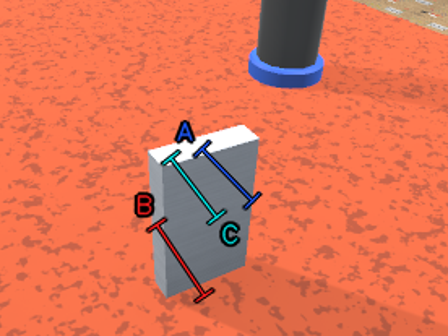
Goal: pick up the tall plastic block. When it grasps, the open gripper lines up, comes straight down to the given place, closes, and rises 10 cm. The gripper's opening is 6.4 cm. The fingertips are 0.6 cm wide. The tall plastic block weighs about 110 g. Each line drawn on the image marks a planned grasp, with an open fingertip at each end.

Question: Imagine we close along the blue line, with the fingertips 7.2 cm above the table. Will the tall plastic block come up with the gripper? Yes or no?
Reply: Yes
